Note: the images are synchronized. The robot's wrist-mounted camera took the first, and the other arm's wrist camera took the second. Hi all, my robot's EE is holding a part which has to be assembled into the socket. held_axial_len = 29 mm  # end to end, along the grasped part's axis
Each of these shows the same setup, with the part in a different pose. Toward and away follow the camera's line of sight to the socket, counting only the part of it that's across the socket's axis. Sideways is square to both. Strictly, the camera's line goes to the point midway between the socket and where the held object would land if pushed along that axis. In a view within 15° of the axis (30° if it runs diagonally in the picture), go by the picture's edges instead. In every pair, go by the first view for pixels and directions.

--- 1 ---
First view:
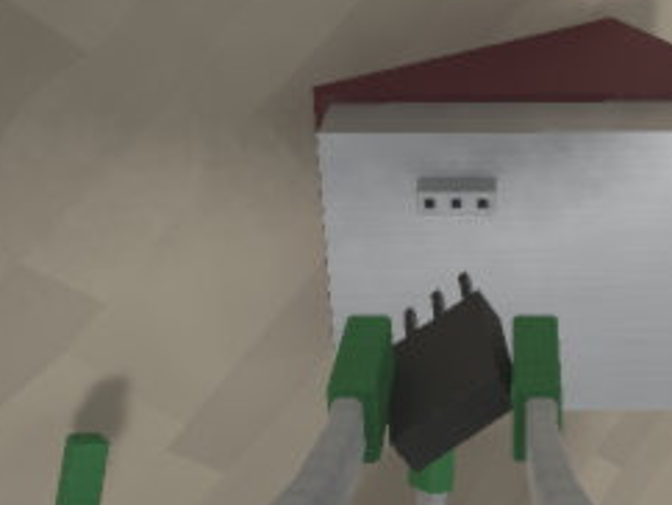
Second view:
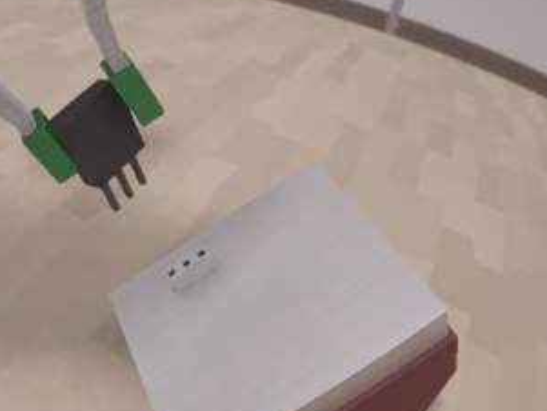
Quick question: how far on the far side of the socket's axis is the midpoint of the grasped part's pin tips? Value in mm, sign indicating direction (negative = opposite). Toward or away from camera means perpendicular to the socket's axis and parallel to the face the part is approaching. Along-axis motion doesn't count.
-1.5
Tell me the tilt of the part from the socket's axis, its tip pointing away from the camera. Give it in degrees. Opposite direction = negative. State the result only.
5
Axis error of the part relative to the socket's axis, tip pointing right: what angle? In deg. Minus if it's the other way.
-9
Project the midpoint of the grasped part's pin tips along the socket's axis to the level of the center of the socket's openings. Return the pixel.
x=451, y=196

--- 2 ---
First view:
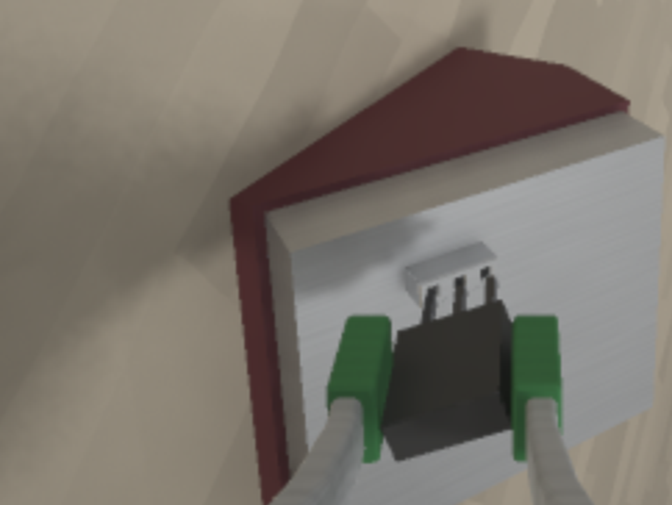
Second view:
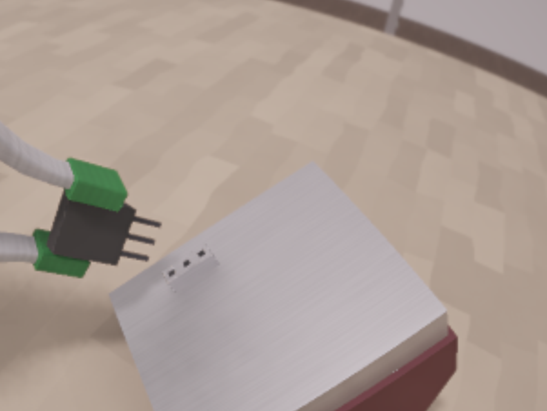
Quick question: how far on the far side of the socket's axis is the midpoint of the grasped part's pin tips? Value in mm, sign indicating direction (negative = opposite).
-6.9
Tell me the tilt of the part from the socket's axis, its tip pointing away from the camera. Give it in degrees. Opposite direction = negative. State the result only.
19
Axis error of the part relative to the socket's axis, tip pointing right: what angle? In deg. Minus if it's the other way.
26
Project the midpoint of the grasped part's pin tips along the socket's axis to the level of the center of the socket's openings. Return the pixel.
x=436, y=262

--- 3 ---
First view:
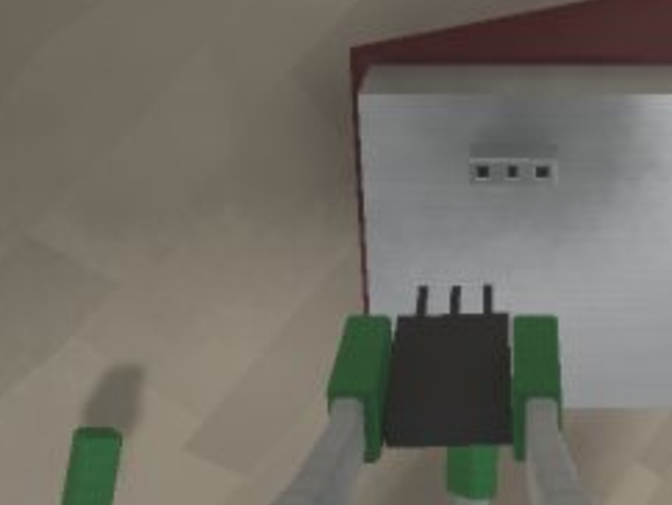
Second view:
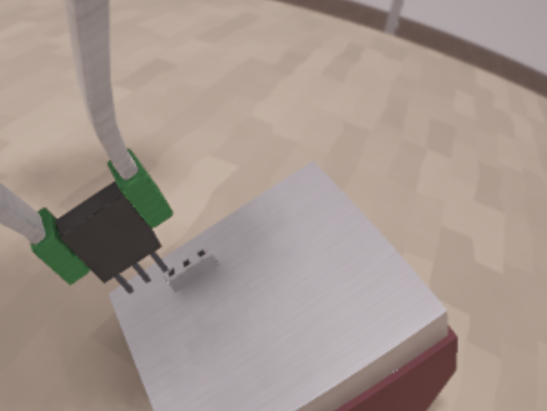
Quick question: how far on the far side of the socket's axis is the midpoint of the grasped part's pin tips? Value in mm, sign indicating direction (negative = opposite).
12.7
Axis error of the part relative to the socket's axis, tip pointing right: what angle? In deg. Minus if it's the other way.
-2
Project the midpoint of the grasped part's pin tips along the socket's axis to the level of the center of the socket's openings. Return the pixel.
x=462, y=235

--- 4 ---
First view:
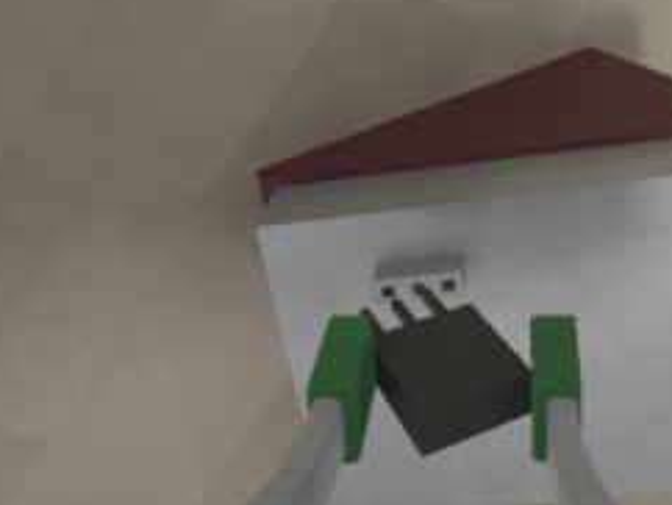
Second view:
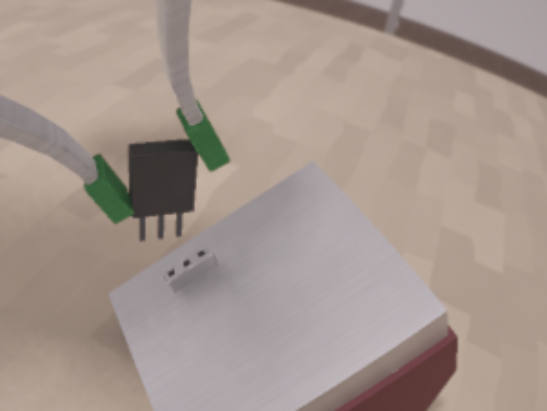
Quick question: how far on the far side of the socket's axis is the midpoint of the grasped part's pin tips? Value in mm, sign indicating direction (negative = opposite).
-3.6
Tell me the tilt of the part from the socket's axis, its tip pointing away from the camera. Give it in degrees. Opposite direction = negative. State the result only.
10
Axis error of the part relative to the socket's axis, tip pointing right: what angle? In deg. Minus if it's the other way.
-28
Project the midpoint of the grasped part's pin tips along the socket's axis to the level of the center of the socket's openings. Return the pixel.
x=402, y=267

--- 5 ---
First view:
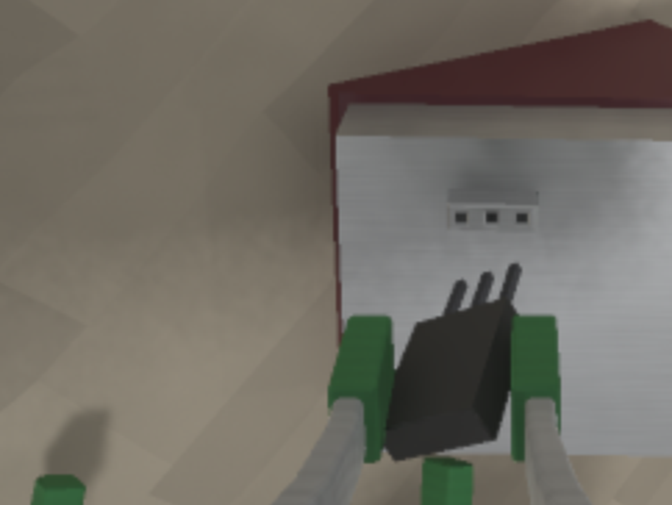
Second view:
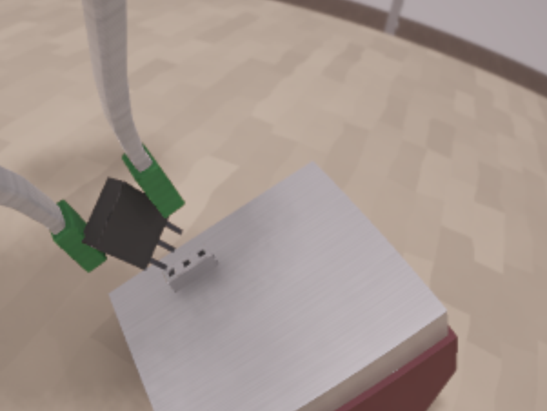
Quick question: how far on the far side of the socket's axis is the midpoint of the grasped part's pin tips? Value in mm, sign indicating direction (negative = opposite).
3.5
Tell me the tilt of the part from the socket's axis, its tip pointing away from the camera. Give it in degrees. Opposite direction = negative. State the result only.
-11
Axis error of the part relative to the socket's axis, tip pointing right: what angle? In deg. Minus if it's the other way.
13
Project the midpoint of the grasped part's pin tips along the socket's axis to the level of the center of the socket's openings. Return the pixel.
x=489, y=237

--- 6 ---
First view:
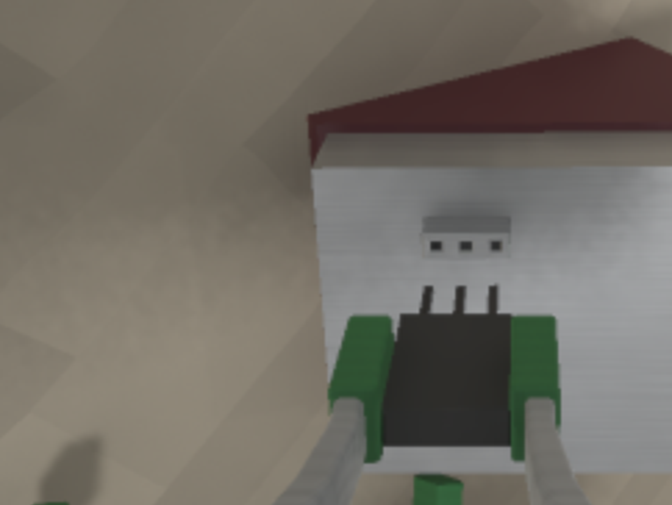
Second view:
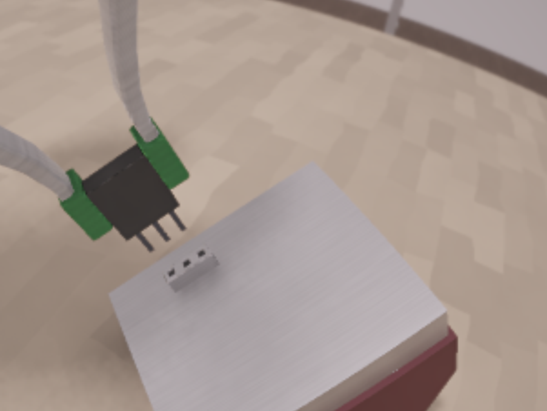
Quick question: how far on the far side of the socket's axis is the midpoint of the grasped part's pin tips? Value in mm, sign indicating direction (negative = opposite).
0.0
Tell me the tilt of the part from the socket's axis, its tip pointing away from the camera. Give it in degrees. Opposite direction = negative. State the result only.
0
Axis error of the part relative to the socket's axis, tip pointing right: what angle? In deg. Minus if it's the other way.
0
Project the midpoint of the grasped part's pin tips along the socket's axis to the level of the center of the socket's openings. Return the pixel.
x=465, y=247
